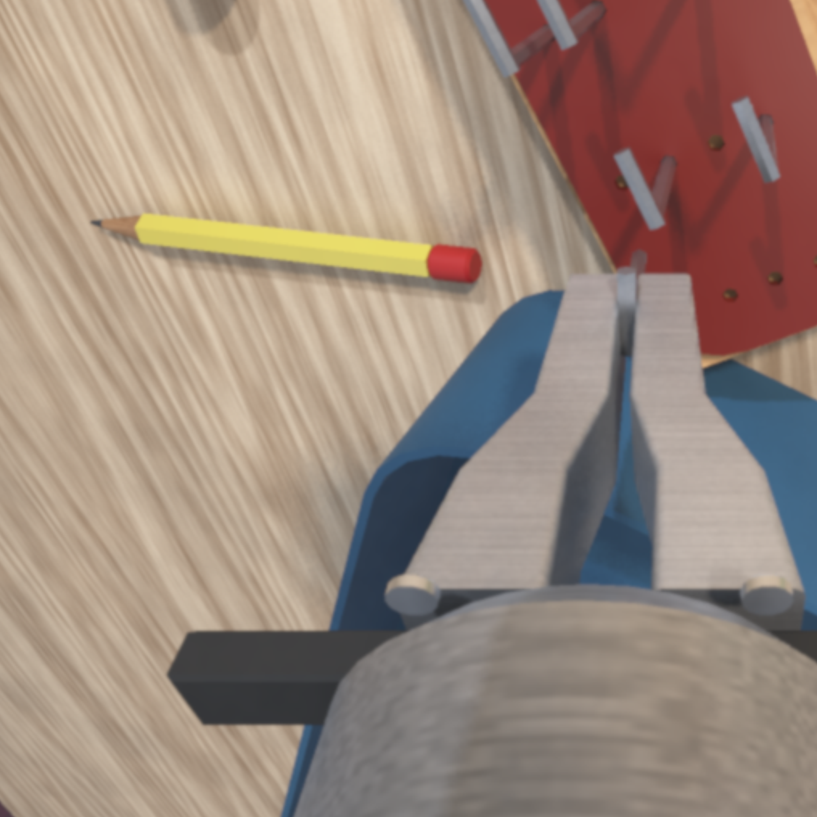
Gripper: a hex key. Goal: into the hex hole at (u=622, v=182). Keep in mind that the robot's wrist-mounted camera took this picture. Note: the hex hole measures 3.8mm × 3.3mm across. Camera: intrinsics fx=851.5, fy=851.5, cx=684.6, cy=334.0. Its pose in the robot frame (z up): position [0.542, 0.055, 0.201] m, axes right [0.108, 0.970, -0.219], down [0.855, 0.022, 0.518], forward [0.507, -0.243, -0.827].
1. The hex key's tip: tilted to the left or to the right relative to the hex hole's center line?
Left

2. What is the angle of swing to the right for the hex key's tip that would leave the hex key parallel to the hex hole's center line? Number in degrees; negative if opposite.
3

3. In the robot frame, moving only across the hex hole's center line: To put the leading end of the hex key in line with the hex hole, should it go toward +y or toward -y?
-y

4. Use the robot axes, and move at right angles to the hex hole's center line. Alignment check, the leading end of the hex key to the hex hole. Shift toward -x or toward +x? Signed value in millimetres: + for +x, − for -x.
-10.0

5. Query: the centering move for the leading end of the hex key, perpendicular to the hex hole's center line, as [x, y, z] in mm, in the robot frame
[-10.0, -4.2, 0.1]

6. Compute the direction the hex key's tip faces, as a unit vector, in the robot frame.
[0.05, -0.23, -0.97]

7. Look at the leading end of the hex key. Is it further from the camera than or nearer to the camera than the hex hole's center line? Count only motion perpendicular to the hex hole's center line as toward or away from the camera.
Further

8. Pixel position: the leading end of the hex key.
(639, 256)

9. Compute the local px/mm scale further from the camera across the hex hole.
4.5

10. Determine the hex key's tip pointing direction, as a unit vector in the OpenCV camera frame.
[0.00, -0.47, 0.88]

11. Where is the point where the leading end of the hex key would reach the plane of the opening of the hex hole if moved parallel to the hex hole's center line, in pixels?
(648, 225)

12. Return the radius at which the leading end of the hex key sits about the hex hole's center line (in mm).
10.9 mm
